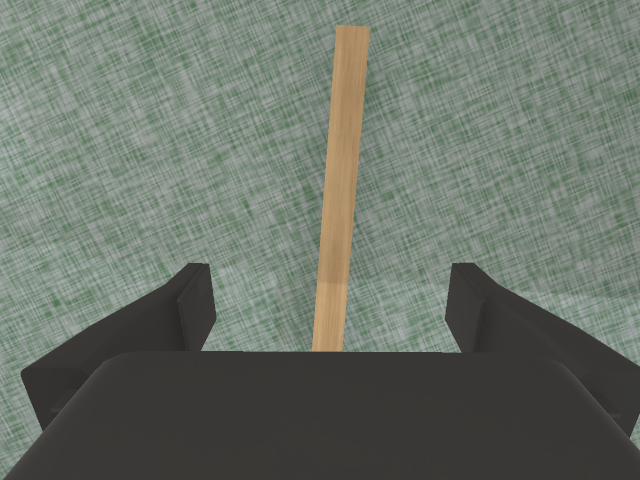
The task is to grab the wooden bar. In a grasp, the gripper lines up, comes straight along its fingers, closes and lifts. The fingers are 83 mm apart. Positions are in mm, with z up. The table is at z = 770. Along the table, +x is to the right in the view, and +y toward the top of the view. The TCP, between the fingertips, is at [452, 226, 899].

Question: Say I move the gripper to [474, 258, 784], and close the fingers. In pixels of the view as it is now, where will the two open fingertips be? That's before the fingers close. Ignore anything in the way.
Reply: [299, 199] and [426, 198]

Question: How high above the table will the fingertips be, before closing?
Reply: 14 mm

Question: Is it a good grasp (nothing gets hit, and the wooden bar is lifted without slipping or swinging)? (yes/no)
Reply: yes

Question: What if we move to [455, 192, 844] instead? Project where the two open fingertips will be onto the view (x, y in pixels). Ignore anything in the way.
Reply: [254, 329] and [416, 330]
